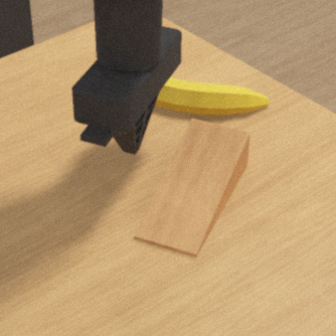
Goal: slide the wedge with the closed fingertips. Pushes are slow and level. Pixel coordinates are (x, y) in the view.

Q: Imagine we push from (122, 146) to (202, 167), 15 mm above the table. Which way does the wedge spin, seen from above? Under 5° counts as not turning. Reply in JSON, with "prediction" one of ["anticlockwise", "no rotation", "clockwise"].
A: {"prediction": "clockwise"}
